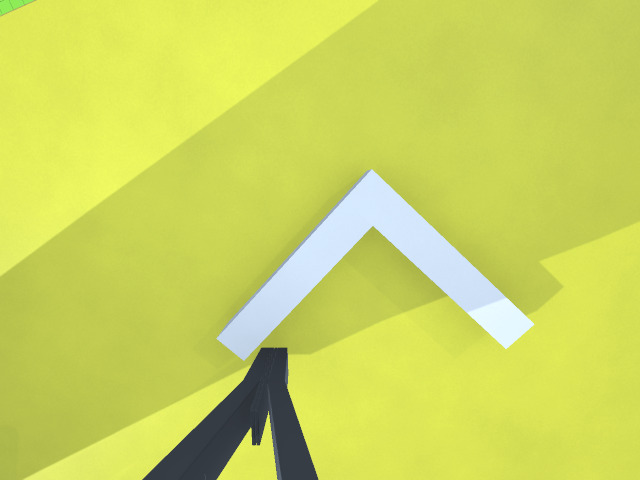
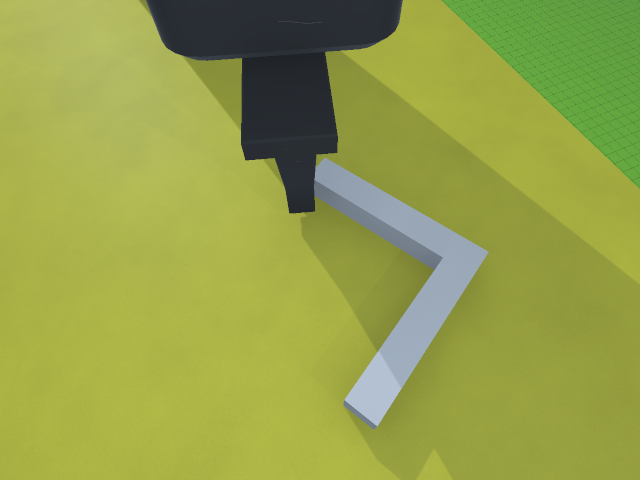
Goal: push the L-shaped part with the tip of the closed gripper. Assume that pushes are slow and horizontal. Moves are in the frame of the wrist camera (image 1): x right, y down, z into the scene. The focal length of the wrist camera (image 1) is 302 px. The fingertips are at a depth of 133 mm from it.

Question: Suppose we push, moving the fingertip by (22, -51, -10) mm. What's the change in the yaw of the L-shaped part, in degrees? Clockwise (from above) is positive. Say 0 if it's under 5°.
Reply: 23
